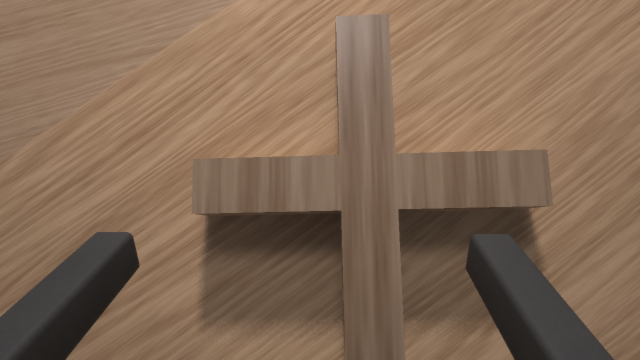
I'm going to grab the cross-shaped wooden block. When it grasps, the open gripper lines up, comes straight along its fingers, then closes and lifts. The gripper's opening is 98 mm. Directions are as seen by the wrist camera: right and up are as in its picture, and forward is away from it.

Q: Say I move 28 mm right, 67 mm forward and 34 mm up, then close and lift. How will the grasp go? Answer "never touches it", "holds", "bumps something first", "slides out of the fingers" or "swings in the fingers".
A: bumps something first

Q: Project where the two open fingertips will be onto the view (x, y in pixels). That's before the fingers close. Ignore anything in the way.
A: (263, 152) and (470, 152)

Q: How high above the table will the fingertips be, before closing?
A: 10 mm

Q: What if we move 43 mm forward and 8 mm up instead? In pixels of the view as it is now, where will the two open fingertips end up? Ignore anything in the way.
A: (188, 209) and (425, 210)

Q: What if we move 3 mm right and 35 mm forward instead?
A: (188, 232) and (438, 233)

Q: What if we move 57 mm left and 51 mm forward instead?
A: (64, 227) and (287, 228)

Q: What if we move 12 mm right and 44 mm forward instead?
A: (218, 229) and (455, 230)

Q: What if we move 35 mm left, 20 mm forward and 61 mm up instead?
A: (67, 67) and (342, 64)

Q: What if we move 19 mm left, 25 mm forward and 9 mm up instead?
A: (118, 211) and (385, 212)
